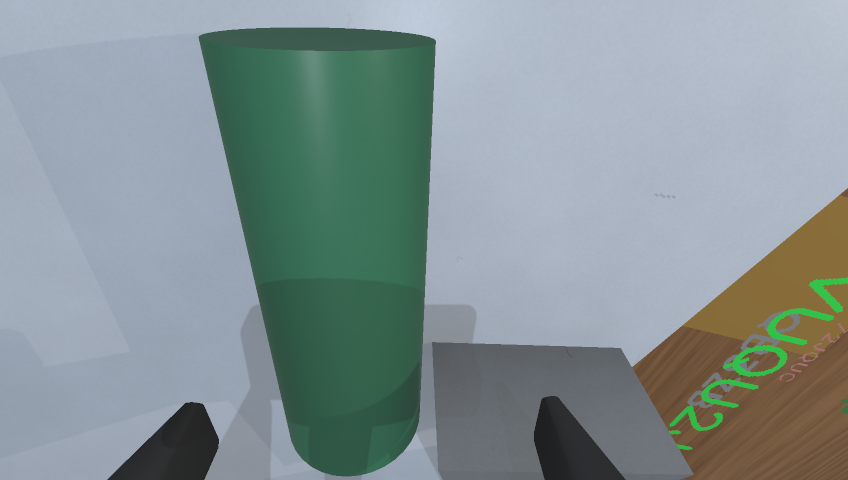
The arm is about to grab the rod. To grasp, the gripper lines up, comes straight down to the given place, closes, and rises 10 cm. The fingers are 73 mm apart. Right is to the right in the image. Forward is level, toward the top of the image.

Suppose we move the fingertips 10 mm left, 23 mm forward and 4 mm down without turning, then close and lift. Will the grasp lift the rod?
No
